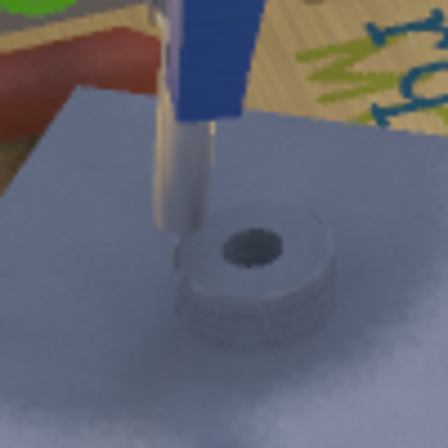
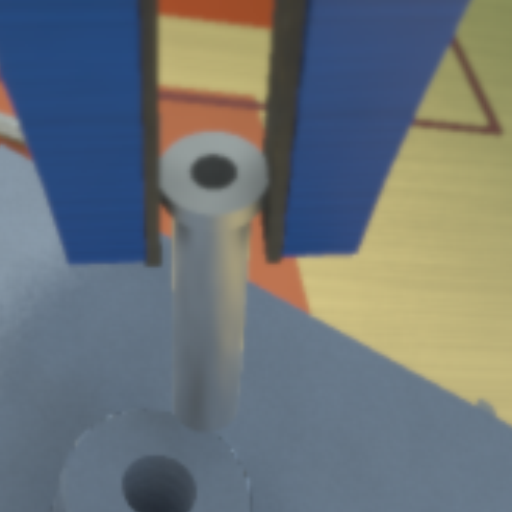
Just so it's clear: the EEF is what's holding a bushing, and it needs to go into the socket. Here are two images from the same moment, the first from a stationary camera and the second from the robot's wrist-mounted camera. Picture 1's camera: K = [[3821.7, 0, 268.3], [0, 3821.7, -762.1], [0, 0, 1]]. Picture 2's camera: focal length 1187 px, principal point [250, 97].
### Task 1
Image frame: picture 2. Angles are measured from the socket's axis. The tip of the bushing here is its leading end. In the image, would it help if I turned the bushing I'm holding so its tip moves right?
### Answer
No
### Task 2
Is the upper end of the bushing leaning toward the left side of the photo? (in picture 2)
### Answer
Yes
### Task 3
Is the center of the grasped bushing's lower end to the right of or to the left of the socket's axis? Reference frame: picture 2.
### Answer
right
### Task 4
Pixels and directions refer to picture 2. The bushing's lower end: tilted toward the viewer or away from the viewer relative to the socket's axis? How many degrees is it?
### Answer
away, 10 degrees
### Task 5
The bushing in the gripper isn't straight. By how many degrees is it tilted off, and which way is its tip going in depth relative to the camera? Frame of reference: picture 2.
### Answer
10°, tip away from the camera
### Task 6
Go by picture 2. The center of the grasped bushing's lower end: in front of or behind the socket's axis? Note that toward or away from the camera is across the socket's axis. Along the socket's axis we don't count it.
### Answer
behind
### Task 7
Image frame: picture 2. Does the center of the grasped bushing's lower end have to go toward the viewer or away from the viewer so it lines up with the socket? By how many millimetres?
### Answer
toward, 8.4 mm
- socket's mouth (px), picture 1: [252, 248]
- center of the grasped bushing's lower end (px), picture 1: [179, 213]
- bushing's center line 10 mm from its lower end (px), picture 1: [183, 150]
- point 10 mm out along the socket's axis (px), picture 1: [245, 174]
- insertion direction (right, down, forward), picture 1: [0.08, 0.93, 0.36]
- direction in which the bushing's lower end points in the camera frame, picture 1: [-0.06, 0.84, 0.54]
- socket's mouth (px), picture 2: [159, 487]
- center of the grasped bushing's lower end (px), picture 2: [205, 402]
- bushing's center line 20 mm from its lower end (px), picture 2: [210, 276]
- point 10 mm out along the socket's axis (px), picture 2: [183, 422]
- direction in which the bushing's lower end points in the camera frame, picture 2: [-0.04, 0.72, 0.69]
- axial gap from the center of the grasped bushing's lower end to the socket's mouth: 3.6 mm
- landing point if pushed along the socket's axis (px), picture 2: [197, 425]
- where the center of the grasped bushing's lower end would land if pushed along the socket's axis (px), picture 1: [182, 239]
